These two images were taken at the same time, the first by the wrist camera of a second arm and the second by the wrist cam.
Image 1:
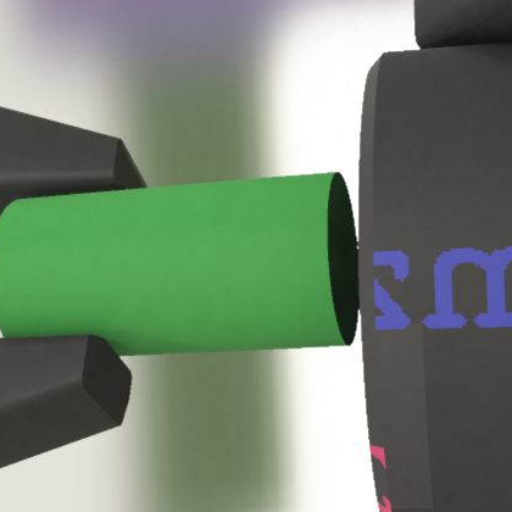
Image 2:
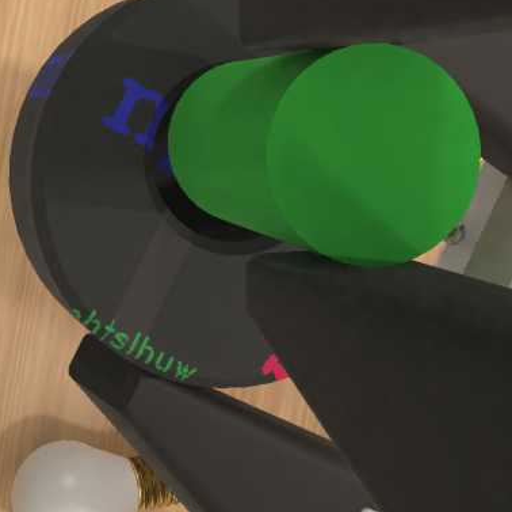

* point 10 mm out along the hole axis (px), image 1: (306, 275)
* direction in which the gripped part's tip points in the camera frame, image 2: [-0.13, 0.00, 0.99]
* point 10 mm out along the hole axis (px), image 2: (262, 161)
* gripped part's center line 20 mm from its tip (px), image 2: (294, 146)
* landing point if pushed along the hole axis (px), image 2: (234, 140)
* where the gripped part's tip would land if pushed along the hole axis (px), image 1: (384, 257)
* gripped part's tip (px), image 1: (344, 258)
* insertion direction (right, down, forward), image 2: [-0.19, 0.00, 0.98]
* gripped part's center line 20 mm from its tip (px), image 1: (198, 268)
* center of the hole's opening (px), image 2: (237, 158)

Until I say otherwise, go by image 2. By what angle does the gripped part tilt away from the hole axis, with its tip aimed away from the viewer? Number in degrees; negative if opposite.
3.4

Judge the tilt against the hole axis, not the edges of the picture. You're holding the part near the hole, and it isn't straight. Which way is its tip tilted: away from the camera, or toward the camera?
away
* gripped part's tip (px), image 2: (247, 141)

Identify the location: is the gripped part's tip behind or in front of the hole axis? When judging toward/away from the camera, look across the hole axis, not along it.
in front

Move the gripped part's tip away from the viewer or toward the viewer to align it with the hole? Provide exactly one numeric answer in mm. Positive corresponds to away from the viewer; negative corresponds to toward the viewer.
0.7

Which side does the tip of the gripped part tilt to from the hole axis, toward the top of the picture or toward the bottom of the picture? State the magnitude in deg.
up, 0.4 degrees

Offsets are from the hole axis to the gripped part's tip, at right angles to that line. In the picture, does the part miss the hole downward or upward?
It misses upward in the picture.

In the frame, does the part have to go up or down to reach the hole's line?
It has to go down in the frame.
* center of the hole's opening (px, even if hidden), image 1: (384, 273)
